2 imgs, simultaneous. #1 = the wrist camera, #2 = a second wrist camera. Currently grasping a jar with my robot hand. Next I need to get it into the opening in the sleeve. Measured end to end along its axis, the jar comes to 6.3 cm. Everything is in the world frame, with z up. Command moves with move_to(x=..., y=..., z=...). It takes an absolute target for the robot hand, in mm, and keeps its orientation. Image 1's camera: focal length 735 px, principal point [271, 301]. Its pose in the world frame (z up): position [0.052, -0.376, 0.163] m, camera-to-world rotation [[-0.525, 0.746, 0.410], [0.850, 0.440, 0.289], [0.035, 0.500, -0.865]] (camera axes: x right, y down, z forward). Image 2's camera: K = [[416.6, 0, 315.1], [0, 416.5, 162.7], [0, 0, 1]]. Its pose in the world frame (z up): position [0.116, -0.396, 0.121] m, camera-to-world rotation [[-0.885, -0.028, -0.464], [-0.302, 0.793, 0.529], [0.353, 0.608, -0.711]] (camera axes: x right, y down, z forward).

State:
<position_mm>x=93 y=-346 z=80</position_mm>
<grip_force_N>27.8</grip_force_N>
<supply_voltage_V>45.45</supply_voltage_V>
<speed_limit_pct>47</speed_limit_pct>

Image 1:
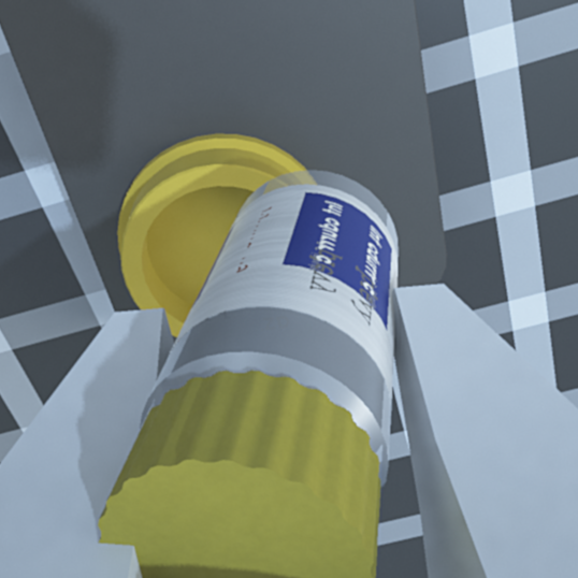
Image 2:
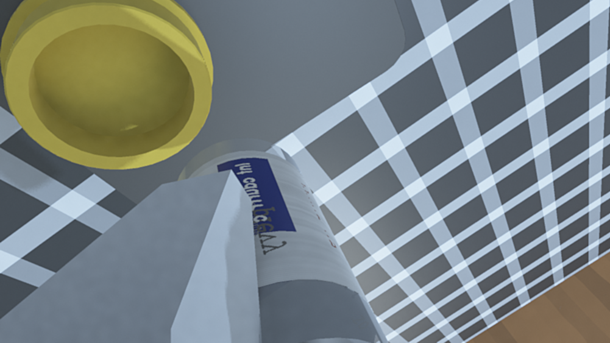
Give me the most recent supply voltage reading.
45.45 V
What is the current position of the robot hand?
x=93 y=-346 z=80
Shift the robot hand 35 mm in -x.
move_to(x=58, y=-346, z=80)
